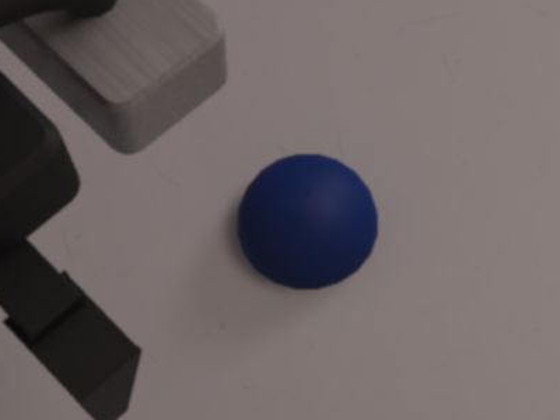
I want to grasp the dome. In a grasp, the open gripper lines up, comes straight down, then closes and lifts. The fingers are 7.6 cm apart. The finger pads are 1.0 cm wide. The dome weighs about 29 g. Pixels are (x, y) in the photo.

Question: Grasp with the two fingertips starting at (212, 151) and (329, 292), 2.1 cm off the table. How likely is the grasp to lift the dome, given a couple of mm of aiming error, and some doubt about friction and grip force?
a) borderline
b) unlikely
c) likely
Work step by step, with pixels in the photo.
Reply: Way in: clear.
The fingers overlap it by 0.6 cm from their tips.
They meet a corner or a slope.
That's too steep for friction to hold.
Answer: b
